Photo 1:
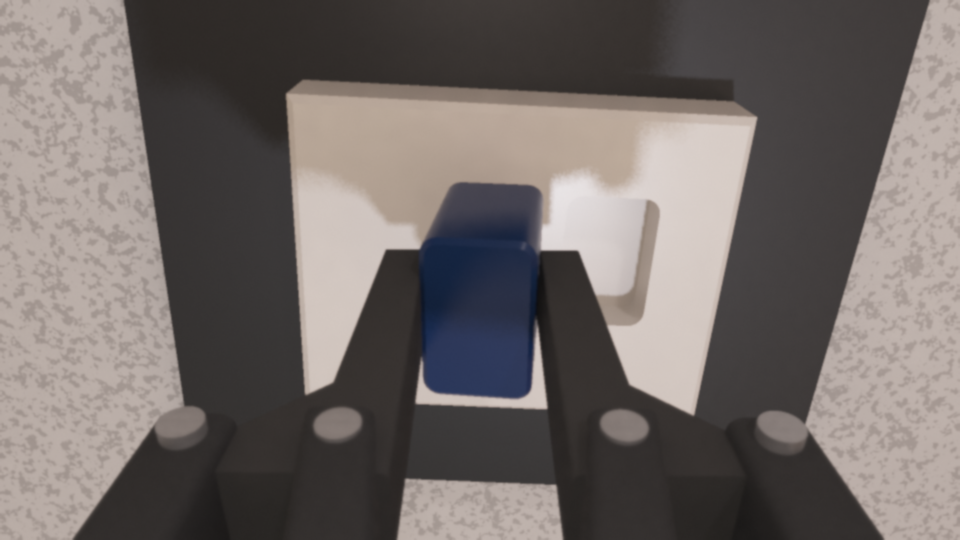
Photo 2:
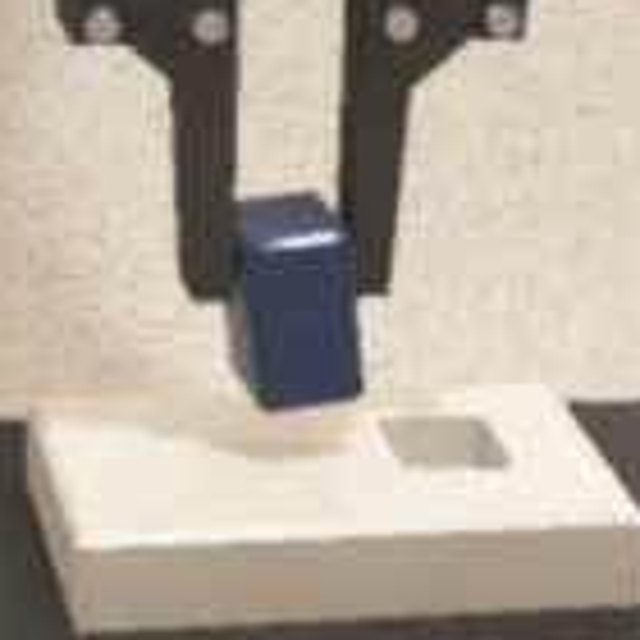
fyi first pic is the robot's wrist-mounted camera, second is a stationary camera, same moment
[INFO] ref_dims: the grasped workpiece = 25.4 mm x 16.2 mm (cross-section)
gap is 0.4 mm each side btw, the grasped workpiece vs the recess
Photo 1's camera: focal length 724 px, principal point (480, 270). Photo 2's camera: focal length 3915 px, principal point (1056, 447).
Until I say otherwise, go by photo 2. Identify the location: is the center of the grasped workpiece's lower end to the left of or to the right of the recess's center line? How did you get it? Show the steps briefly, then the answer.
Leading end at (297, 382), recess at (444, 443)
Gap along the axis ≈ 8.6 mm
Pushed straight in, it lands at (296, 437)
Its miss has a component of 148.6 px left
Scale that way ≈ 6.74 px/mm
Offset = 148.6 / 6.74 = 22.0 mm
Answer: left
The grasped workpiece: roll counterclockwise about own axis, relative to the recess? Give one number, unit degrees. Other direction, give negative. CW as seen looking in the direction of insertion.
3
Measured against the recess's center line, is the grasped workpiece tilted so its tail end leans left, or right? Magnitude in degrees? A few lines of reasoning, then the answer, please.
Leading end at (297, 382)
20 mm back along its center line: (285, 255)
If it were straight, that would be at (300, 254)
The difference has a component of 14.9 px left
At about 6.89 px/mm, that's 14.9 / 6.89 = 2.2 mm
Its tail end leans asin(2.2 / 20) = 6° that way, so its leading end points right
Answer: 6° left
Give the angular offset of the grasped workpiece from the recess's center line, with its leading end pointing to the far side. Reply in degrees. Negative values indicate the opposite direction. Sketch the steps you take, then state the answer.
If it were straight, the grasped workpiece would be seen about 72° from end-on
It's seen about 71° from end-on
Its tail end leans 72 - 71 = 1° to the near side, so its leading end points to the far side
Answer: 1
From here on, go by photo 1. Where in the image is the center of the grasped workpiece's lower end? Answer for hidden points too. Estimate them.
(494, 252)
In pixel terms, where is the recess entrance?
(606, 263)
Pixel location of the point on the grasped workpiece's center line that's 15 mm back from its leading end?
(485, 290)
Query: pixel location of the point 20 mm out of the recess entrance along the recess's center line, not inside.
(625, 315)
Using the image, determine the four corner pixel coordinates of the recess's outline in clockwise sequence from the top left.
(568, 195), (662, 199), (641, 326), (554, 323)
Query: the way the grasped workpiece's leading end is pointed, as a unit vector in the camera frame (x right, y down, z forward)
[0.11, -0.41, 0.90]
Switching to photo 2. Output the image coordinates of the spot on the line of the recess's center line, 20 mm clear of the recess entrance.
(449, 316)
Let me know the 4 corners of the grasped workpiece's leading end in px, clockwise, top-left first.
(233, 366), (328, 352), (363, 399), (265, 414)
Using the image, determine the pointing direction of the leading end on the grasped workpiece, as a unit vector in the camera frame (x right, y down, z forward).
[0.02, 0.94, 0.35]
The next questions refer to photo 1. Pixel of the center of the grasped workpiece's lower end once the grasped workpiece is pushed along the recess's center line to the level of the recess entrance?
(493, 233)
